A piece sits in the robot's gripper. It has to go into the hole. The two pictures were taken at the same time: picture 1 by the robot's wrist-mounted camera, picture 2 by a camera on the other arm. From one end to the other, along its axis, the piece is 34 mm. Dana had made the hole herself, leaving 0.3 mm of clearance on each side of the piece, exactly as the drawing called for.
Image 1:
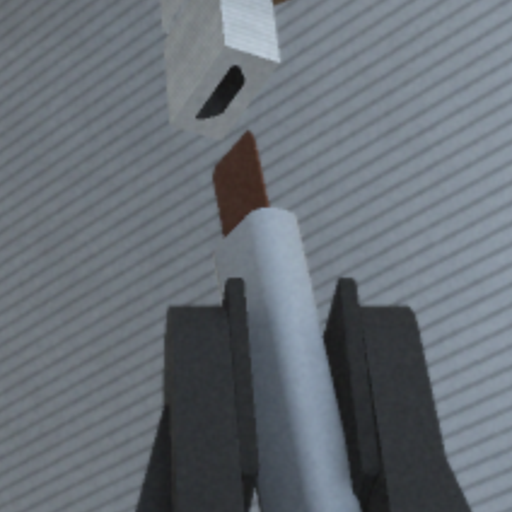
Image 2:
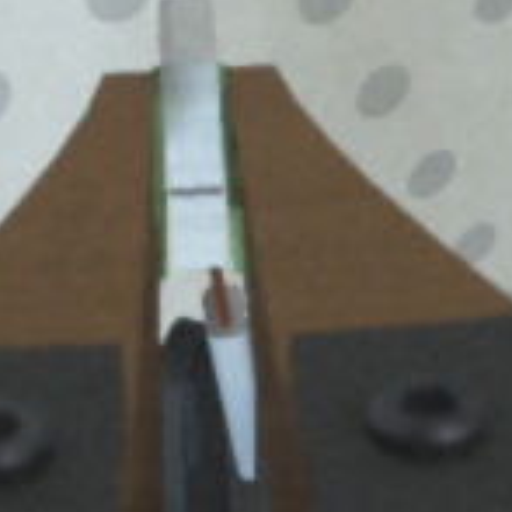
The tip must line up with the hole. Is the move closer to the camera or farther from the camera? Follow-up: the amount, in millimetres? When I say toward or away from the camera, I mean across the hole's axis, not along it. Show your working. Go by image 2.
Image 2: tip at (212, 256), hole at (198, 232)
Image 1: tip at (236, 149), hole at (223, 95)
Let g be the gap along the axis, d the offset away from image 2's camera, and s the offset to the right in image 2
s ≈ 1.3 mm
In image 2 it looks 2.4 mm out along the axis: 0.7 g - 0.71 d = 2.4
In image 1 it looks 4.3 mm out along the axis: 0.73 g + 0.58 d + 0.36 s = 4.3
Solving: g = 4.4 mm, d = 1.0 mm
So: 1.0 mm closer

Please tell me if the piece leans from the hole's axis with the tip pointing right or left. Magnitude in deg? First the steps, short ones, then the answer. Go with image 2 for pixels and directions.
Tip at (212, 256)
30 mm back along its center line: (249, 432)
If it were straight, that would be at (222, 437)
The difference has a component of 27.1 px right
At about 9.06 px/mm, that's 27.1 / 9.06 = 3.0 mm
Its tail end leans asin(3.0 / 30) = 6° that way, so its tip points left
So: 6 degrees left

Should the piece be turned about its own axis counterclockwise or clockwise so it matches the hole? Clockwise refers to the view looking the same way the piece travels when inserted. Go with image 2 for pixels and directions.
Counterclockwise

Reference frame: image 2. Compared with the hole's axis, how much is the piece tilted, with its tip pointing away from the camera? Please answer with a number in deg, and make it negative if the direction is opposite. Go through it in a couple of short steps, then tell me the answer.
Tip at (212, 256)
30 mm back along its center line: (249, 432)
If it were straight, that would be at (222, 437)
The difference has a component of 3.1 px farther from the camera
At about 7.01 px/mm, that's 3.1 / 7.01 = 0.4 mm
Its tail end leans asin(0.4 / 30) = 1° that way, so its tip points closer to the camera
So: -1
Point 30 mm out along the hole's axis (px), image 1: (256, 421)
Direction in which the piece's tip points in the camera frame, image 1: [-0.11, -0.88, 0.47]
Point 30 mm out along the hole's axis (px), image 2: (210, 421)
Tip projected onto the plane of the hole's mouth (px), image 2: (211, 224)
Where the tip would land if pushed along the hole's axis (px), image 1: (231, 107)
